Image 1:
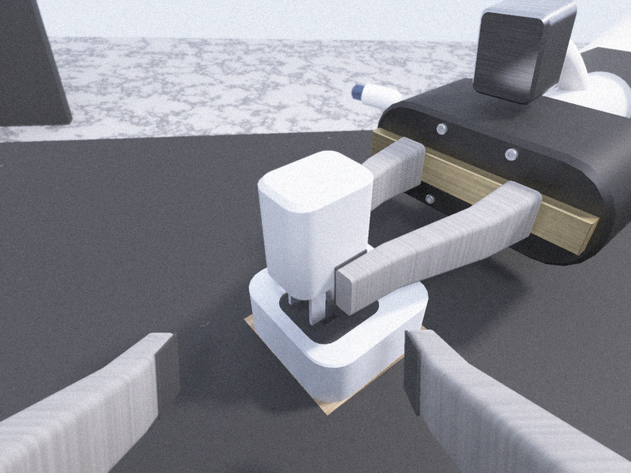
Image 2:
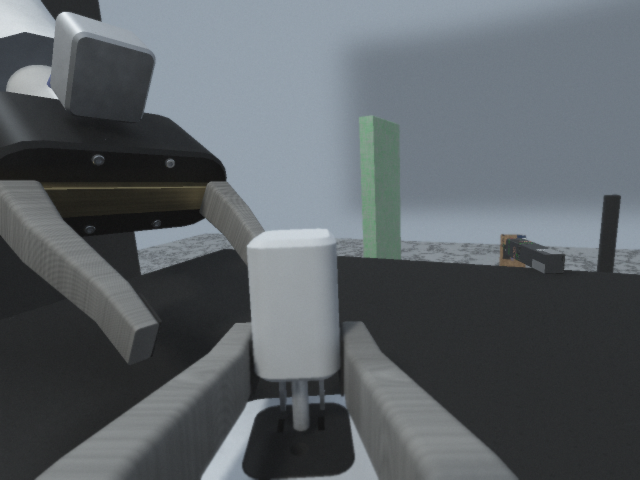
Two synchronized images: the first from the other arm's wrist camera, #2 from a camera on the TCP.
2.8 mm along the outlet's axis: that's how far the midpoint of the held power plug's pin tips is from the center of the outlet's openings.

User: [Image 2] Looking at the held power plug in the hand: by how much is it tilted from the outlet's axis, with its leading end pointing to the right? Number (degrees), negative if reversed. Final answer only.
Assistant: -1
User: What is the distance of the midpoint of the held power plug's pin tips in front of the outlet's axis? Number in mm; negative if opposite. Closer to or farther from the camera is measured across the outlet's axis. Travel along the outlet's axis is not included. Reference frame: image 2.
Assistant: -5
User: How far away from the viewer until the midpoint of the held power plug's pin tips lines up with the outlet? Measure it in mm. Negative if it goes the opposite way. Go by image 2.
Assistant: -5
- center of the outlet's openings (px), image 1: [328, 302]
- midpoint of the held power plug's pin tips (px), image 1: [317, 303]
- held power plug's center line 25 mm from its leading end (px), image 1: [316, 255]
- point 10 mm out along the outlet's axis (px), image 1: [329, 285]
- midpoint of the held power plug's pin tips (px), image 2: [302, 415]
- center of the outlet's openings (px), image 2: [300, 435]
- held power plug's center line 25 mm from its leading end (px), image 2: [298, 338]
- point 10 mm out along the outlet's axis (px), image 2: [298, 403]
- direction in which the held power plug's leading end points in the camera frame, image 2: [0.04, 0.99, 0.12]
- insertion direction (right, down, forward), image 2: [0.06, 0.99, 0.12]
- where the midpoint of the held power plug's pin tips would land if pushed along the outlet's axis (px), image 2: [303, 423]
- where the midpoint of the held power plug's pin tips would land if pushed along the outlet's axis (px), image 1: [317, 308]
